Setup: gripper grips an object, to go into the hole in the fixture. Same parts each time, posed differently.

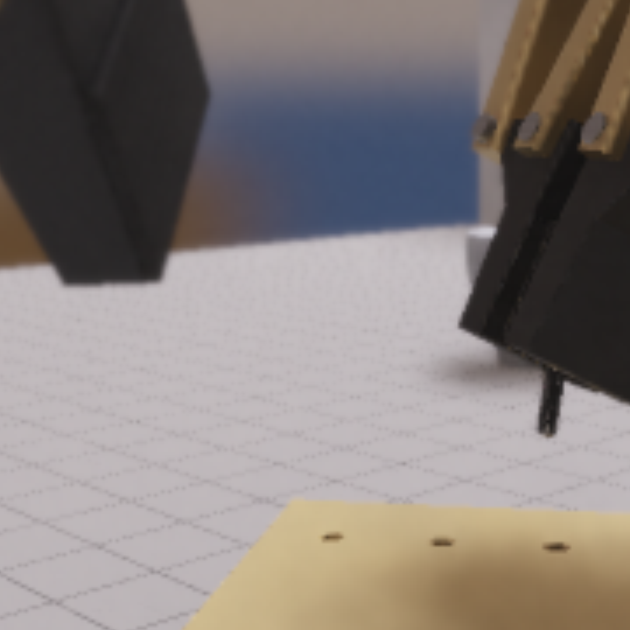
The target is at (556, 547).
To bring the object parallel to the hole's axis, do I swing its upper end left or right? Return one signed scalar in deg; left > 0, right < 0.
8
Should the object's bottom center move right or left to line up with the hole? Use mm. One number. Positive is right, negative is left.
1.4
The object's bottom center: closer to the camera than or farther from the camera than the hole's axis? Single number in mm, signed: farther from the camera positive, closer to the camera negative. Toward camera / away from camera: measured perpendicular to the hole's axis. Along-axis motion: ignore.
-3.6

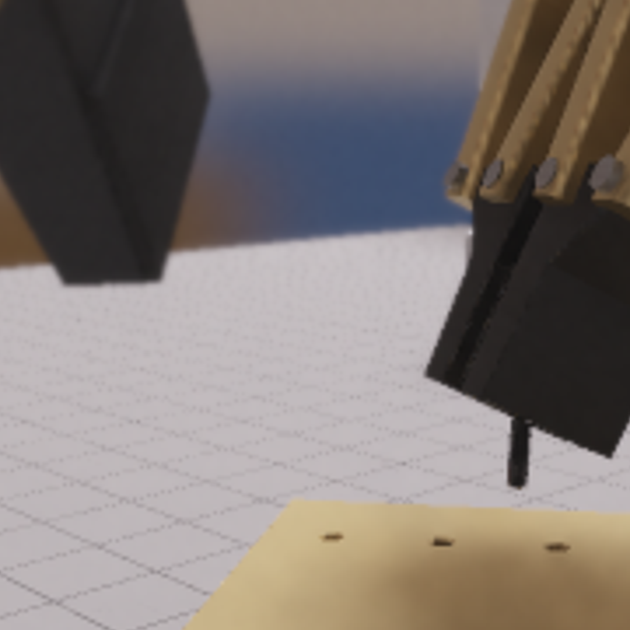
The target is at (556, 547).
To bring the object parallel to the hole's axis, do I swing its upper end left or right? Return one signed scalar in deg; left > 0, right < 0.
4
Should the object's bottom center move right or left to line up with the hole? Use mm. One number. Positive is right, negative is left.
5.5
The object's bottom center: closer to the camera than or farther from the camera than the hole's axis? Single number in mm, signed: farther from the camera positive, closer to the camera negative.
-7.3

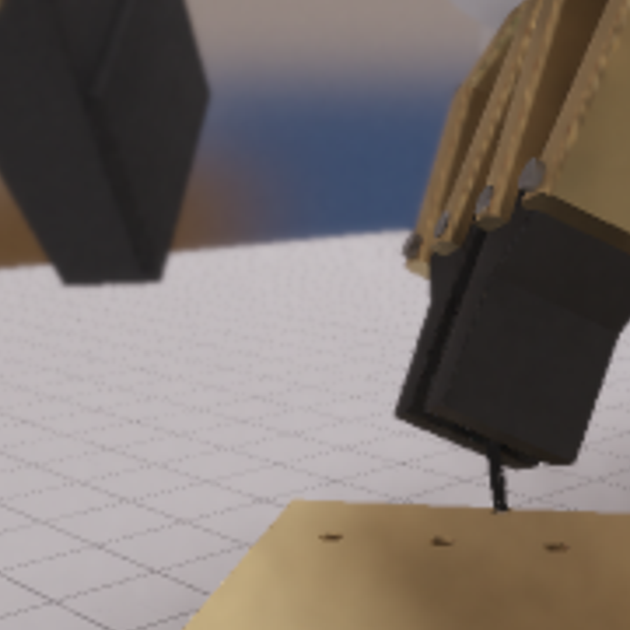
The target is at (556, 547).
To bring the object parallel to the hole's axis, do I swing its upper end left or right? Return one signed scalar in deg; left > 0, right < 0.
-8
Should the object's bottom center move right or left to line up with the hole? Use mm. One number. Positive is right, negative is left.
7.7
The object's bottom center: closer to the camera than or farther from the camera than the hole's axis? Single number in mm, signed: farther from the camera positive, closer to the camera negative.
-4.4

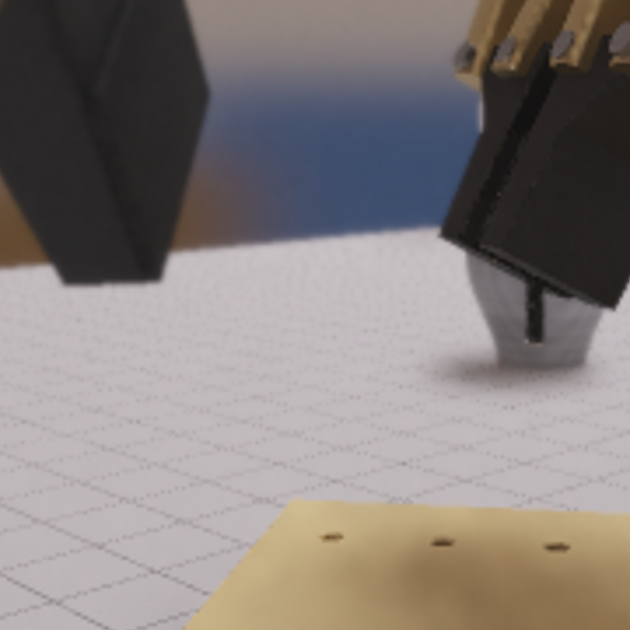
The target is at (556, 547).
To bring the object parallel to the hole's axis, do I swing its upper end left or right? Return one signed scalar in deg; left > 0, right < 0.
-1
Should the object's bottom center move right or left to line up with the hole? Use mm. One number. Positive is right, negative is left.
2.9
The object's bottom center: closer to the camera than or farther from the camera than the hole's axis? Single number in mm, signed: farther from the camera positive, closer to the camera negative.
5.0

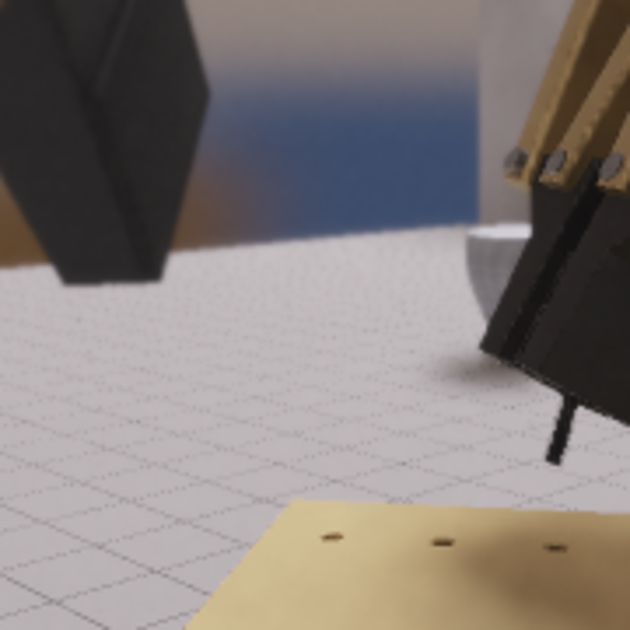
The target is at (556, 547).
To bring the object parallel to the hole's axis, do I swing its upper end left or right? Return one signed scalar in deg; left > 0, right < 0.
16
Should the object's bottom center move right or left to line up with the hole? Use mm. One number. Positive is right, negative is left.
0.5
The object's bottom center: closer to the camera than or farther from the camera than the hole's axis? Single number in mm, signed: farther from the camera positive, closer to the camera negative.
1.1

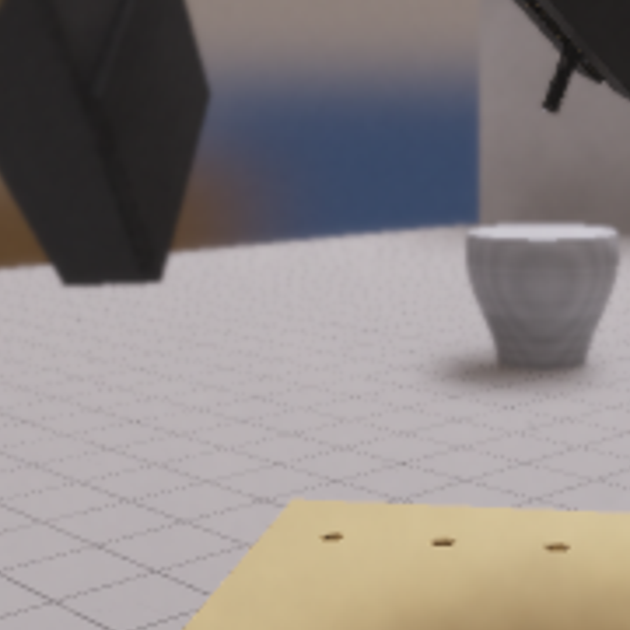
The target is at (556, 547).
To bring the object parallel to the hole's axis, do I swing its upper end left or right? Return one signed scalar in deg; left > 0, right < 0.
20
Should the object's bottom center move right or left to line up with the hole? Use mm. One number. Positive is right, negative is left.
0.8
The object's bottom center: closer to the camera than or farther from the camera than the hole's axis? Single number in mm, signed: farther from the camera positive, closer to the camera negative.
2.2

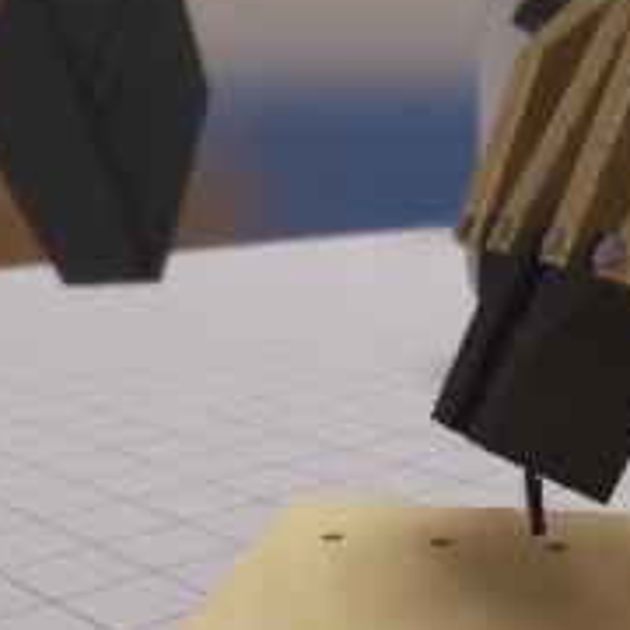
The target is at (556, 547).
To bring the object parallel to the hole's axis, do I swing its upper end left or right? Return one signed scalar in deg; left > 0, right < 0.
-7
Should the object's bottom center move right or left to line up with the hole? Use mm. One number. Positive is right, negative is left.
2.5
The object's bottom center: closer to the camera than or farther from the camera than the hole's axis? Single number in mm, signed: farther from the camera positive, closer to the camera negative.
-1.7

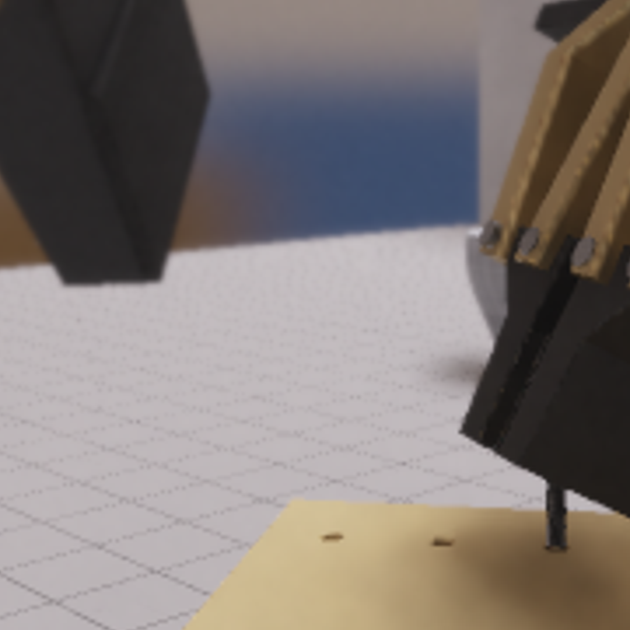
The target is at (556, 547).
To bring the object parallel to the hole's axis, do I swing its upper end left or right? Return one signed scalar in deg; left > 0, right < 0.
0
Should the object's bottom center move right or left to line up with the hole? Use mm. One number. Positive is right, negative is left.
0.0
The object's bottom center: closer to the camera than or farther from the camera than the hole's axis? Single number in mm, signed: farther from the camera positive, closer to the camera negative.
0.0
